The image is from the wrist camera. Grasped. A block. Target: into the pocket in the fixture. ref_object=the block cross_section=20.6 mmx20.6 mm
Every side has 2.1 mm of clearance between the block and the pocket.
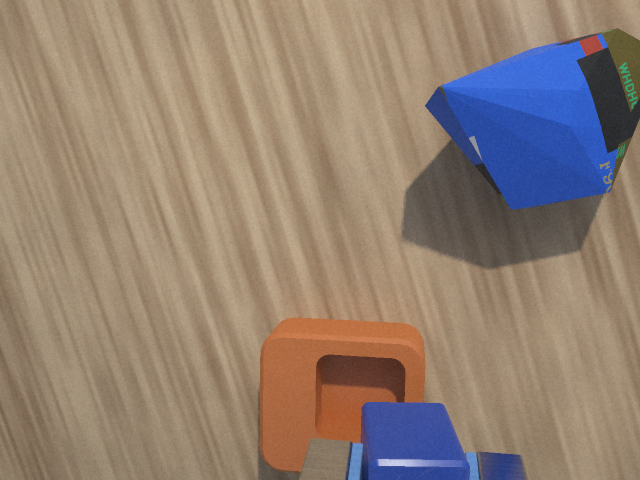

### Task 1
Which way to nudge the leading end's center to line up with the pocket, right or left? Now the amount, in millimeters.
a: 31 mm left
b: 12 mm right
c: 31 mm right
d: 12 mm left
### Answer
d

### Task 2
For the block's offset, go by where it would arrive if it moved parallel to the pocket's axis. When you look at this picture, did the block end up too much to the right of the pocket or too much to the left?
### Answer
right

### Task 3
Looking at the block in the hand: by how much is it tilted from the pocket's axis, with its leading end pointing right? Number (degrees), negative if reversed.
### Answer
-8

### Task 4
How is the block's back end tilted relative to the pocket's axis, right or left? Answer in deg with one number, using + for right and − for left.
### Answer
8
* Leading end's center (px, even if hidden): (402, 439)

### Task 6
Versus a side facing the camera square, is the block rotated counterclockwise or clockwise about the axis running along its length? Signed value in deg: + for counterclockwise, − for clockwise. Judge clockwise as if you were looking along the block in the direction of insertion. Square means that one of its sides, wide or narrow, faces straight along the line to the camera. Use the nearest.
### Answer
-14
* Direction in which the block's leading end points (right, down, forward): [0.01, -0.21, 0.98]
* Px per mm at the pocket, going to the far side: 3.4
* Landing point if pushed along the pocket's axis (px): (402, 411)
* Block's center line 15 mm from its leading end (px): (410, 473)
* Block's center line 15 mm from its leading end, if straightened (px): (401, 468)
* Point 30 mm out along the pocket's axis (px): (349, 448)

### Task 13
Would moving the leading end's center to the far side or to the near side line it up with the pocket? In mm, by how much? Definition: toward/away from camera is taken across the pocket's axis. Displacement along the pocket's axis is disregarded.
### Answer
Near side, 2 mm

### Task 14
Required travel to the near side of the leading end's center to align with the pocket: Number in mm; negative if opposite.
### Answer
2
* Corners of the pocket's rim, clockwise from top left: (316, 353), (406, 359), (403, 445), (314, 438)

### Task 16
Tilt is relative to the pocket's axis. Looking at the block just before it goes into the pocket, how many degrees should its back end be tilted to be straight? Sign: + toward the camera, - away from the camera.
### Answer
+3°

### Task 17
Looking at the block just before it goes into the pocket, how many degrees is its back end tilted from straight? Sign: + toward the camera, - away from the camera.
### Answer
-3°
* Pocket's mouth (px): (359, 399)
